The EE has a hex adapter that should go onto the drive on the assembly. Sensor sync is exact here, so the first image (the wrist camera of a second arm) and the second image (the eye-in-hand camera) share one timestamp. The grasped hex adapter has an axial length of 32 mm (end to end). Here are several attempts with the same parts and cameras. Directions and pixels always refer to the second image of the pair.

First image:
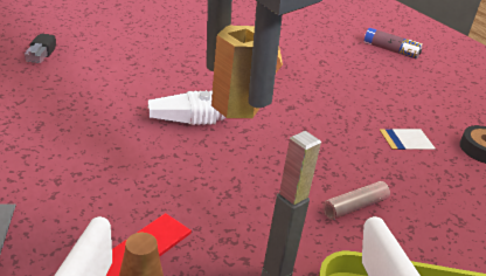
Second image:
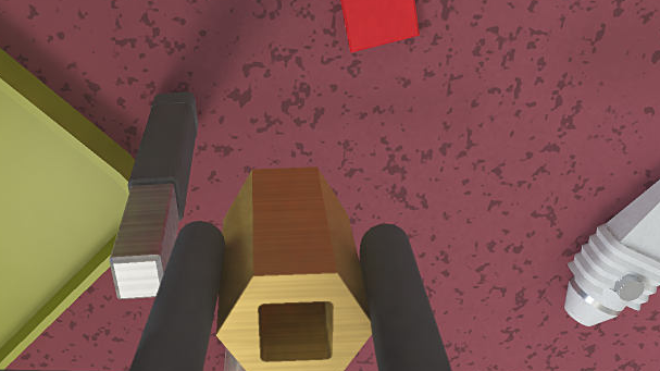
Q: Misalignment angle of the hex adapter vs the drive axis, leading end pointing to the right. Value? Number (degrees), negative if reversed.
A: 0

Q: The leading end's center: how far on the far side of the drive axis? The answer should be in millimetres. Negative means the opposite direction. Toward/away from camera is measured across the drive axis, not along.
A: -19
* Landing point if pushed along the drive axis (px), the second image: (284, 204)
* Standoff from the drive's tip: 4 mm

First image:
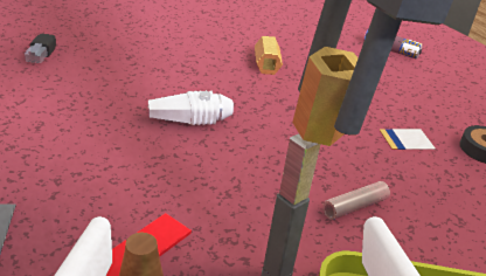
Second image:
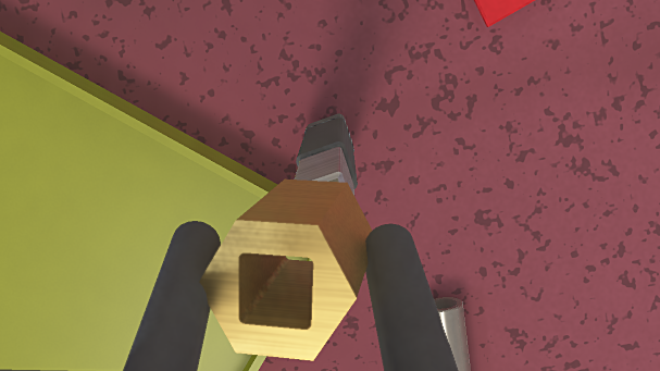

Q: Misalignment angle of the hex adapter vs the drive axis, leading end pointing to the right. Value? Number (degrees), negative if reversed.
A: 7

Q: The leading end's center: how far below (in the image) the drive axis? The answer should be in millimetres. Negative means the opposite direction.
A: 4
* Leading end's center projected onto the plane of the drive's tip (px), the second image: (315, 226)
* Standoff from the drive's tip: 5 mm

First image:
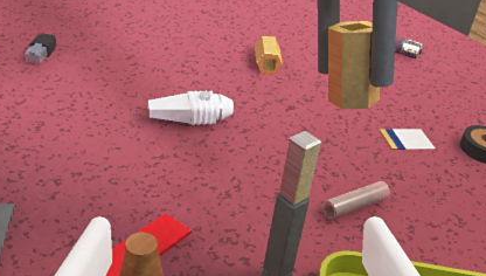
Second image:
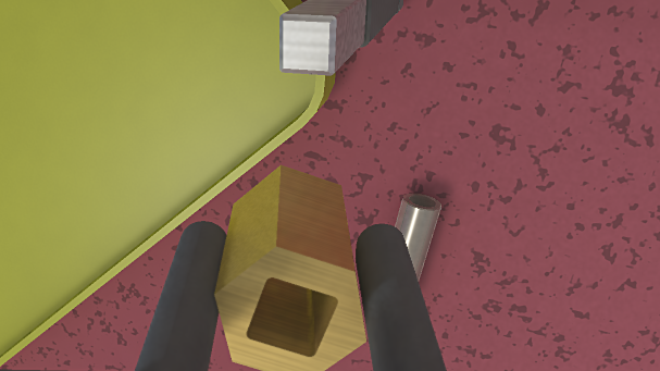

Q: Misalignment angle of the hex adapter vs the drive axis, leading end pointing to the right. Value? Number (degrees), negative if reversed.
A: -14

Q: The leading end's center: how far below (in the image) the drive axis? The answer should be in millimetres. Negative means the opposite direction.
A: 28
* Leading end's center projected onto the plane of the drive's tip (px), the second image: (304, 204)
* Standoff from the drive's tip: 8 mm
